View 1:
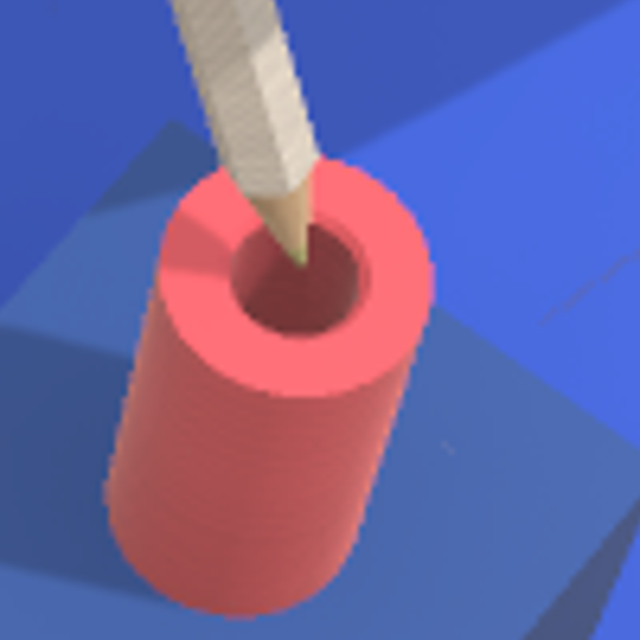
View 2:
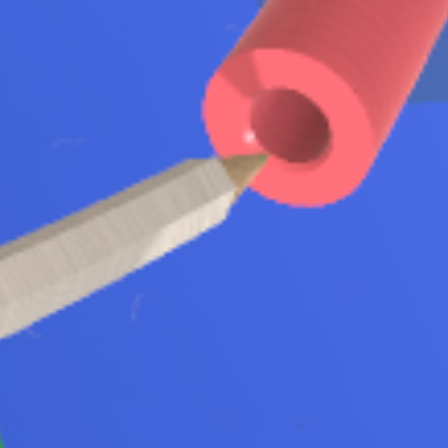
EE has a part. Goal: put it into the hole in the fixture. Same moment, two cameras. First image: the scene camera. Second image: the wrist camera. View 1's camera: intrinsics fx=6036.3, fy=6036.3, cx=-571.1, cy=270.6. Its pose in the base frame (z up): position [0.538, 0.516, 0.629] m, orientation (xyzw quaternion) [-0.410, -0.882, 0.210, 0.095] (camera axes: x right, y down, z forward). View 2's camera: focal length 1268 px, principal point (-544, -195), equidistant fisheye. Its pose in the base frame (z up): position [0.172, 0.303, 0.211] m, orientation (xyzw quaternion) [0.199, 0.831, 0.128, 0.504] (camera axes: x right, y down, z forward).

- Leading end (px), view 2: (266, 156)
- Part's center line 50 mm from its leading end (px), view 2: (54, 266)
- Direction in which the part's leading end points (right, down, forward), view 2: [0.91, -0.07, 0.41]
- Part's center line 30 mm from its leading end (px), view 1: (245, 78)
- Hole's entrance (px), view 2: (286, 130)
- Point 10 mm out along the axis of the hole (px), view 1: (307, 229)
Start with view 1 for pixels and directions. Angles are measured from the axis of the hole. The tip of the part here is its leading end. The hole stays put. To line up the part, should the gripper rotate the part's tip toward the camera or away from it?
Rotate the tip 7° away from the camera.
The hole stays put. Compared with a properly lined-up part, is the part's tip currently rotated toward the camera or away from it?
The tip is rotated 7° toward the camera.
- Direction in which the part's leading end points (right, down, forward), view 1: [0.29, 0.61, 0.74]
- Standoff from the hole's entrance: 5.3 mm
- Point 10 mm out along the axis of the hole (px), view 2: (259, 171)
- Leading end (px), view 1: (300, 262)
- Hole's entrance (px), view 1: (295, 273)
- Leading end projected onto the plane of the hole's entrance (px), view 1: (294, 285)
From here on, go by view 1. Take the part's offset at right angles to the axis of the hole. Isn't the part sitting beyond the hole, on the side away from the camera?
No
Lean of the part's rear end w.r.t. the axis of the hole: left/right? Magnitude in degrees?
Left, 20°
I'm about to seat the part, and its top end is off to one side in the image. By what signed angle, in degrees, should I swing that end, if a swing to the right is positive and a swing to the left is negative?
20°
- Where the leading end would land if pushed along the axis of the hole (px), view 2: (280, 134)
